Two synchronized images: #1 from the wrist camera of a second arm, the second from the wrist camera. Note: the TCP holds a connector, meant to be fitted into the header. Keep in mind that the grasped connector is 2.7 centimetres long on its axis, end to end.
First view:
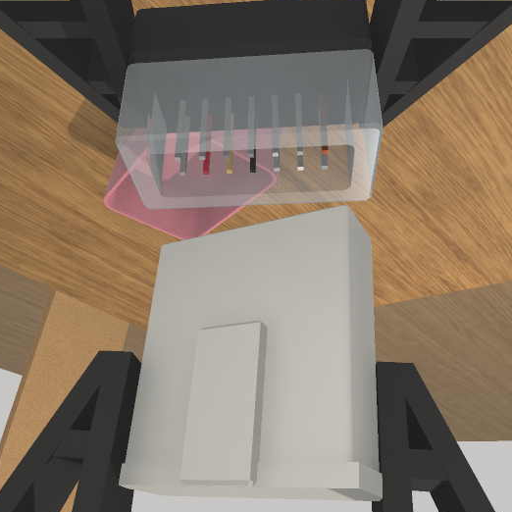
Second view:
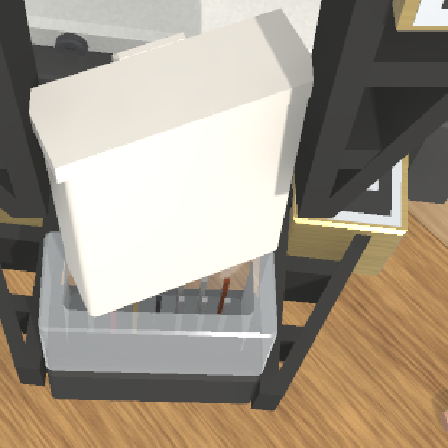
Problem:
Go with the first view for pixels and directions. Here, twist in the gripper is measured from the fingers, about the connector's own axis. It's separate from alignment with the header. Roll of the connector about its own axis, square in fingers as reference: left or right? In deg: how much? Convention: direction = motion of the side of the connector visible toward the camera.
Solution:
left, 23°
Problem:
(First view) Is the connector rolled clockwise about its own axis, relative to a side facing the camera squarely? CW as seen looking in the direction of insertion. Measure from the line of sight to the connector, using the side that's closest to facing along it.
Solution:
no
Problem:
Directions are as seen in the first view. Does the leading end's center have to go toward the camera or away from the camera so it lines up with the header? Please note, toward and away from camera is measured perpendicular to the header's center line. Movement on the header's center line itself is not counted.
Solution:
toward
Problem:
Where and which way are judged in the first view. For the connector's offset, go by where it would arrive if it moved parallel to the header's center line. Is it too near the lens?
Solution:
No
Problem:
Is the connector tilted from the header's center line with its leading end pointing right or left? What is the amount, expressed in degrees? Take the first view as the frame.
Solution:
right, 3°
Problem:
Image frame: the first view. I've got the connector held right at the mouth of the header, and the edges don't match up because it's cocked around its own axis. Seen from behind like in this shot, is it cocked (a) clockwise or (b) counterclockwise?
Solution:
b
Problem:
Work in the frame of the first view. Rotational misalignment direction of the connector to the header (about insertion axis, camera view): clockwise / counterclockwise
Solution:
counterclockwise
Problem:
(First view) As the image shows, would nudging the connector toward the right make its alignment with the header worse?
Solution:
Yes
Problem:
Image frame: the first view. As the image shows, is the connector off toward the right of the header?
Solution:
Yes
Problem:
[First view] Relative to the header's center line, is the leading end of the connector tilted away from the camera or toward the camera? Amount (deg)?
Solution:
0°
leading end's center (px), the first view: (262, 242)
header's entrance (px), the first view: (251, 173)
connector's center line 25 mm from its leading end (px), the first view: (246, 466)
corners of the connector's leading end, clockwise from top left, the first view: (158, 243), (347, 201), (373, 240), (197, 273)
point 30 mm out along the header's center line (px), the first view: (248, 422)
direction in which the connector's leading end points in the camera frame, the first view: [0.07, -0.88, 0.47]
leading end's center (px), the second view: (173, 256)
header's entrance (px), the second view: (159, 282)
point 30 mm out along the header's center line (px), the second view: (173, 118)
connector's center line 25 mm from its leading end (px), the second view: (173, 103)
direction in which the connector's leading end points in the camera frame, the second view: [0.00, 0.39, 0.92]
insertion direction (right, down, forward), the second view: [-0.06, 0.39, 0.92]
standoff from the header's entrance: 8.8 mm
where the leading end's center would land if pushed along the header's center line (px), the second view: (168, 294)
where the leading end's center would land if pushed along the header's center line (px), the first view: (262, 181)
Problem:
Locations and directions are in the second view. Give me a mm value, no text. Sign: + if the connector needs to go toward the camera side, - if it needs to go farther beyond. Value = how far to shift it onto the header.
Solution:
-1.6
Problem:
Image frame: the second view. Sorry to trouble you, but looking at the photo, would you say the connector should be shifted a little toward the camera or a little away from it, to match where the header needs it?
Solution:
away
